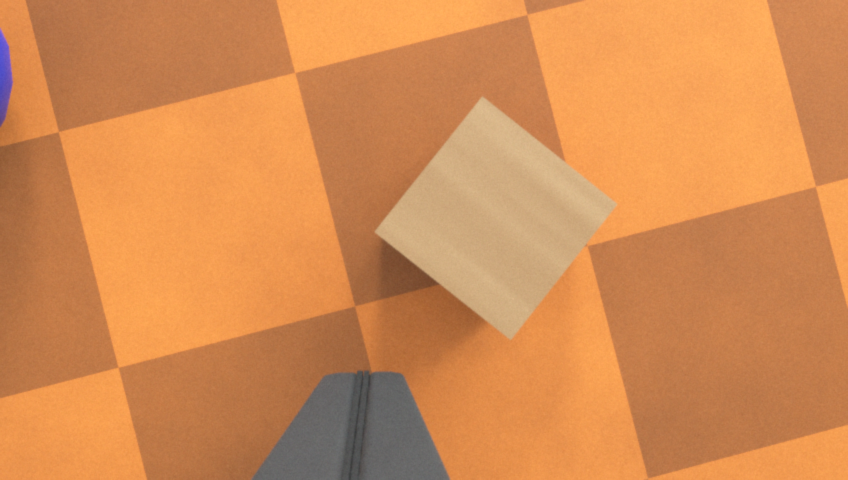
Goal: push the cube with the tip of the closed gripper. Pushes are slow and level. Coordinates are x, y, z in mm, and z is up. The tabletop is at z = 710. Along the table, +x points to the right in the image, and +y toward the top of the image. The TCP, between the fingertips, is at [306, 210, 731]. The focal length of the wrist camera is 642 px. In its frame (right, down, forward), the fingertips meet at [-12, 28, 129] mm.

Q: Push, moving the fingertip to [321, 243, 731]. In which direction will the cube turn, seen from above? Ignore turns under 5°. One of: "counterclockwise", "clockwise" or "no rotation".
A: clockwise

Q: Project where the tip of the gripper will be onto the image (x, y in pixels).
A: [436, 217]

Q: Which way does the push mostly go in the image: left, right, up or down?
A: up

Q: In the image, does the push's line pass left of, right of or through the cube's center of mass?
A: Left of it

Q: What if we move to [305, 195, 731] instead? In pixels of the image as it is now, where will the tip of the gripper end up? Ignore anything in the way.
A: [356, 454]

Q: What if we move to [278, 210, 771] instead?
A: [137, 438]
